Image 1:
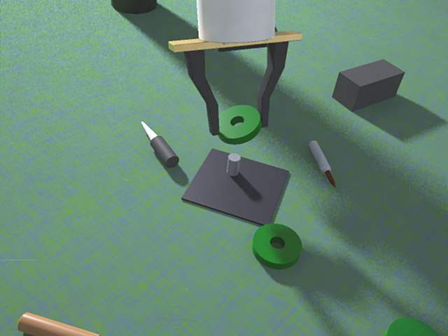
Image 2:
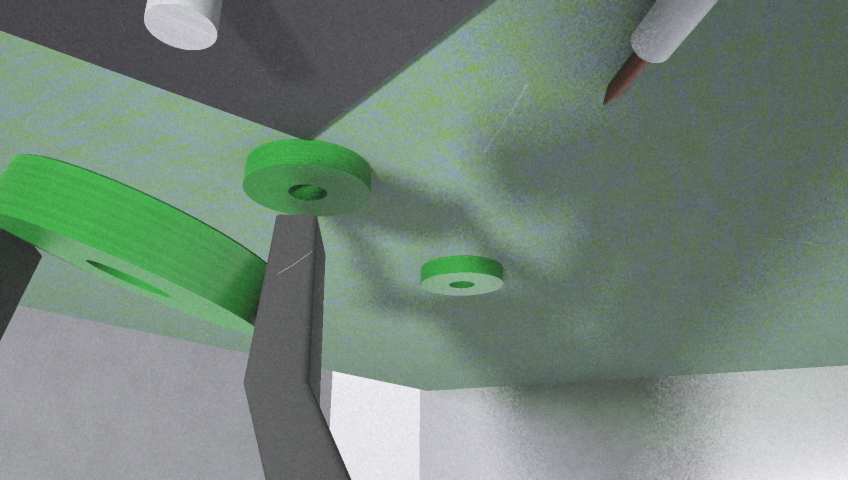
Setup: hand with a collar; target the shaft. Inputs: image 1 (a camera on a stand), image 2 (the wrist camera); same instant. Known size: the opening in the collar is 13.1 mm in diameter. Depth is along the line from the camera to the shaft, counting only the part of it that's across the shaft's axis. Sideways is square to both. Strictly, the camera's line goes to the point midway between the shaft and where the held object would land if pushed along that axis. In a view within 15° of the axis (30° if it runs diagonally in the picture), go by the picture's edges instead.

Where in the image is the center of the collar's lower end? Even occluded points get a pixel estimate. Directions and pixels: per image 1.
(239,127)
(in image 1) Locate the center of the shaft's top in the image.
(234,157)
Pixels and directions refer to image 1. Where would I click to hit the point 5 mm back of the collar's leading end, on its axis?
(238,123)
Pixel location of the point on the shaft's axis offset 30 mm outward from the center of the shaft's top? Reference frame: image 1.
(237,133)
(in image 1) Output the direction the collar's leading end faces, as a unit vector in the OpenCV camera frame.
[0.25, 0.62, 0.75]
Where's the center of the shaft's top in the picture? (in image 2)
(181,28)
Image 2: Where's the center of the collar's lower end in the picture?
(157,229)
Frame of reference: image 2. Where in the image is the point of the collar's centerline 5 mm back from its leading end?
(141,257)
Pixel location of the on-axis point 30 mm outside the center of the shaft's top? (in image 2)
(155,181)
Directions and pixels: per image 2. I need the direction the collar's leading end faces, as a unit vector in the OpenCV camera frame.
[0.35, -0.88, 0.32]
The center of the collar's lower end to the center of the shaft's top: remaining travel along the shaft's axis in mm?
37.6 mm
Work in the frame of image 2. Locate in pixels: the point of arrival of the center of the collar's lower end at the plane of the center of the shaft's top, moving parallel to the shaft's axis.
(189,33)
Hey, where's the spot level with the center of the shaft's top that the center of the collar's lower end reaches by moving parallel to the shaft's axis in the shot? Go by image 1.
(235,158)
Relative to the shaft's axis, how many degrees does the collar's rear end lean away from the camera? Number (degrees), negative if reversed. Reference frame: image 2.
9.4
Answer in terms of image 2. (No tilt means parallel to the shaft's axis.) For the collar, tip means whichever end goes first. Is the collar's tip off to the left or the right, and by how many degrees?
The right, 18.2°
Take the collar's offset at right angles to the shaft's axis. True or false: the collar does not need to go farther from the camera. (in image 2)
True
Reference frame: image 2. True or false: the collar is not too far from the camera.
False
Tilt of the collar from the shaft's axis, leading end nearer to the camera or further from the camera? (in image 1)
Further
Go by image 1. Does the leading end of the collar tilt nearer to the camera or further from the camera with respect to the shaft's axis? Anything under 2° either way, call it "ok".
Further
